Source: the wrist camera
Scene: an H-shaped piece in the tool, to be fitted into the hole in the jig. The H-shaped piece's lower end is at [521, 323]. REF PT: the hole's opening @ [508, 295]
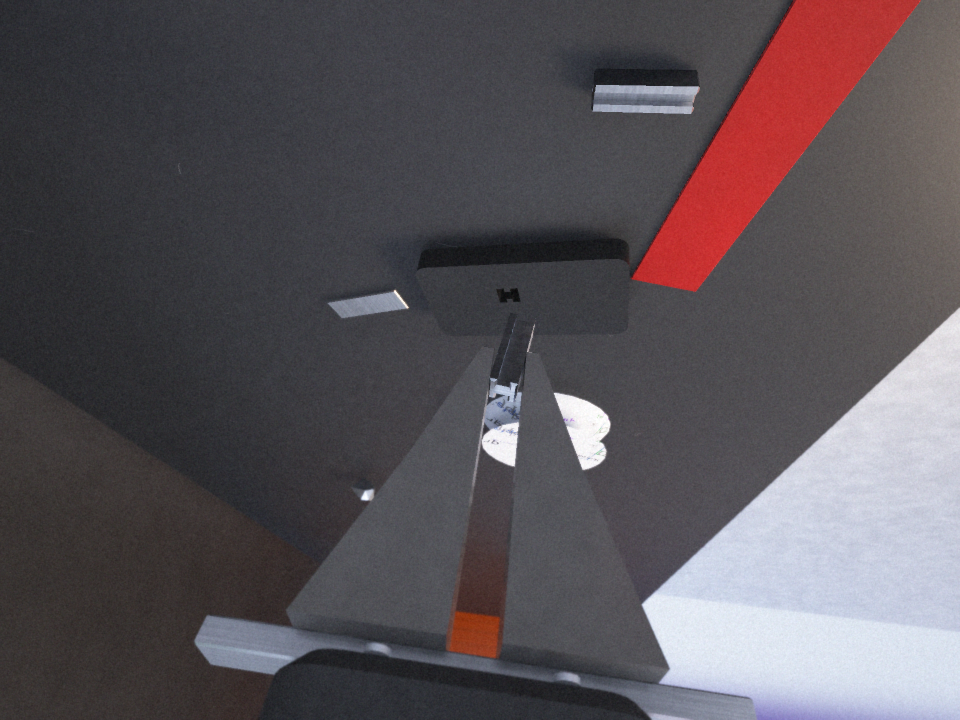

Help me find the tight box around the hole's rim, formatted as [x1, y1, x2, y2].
[496, 288, 520, 302]

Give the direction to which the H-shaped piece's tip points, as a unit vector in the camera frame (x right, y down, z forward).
[0.24, -0.71, 0.66]

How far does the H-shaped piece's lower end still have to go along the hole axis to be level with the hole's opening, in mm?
51.7 mm

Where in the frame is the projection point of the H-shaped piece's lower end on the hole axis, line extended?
[495, 388]

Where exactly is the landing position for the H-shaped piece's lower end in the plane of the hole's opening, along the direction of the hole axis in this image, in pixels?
[533, 220]

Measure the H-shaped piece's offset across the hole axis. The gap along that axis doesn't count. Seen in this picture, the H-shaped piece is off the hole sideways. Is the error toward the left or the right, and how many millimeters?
Toward the right, 6.8 mm

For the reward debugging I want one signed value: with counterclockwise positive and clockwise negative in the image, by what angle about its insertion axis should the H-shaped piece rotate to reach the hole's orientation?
13°

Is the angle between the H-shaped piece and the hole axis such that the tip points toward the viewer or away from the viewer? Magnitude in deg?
Away, 11°

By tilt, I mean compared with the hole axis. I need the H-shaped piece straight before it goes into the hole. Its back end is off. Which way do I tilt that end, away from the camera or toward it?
Away from the camera.

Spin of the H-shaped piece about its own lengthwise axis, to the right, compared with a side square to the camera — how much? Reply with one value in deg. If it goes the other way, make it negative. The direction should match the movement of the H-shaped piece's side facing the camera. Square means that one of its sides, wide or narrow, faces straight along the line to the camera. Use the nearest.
-5

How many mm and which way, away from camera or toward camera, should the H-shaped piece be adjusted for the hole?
49.7 mm away from the camera.

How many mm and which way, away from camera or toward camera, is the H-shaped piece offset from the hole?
49.7 mm toward the camera.
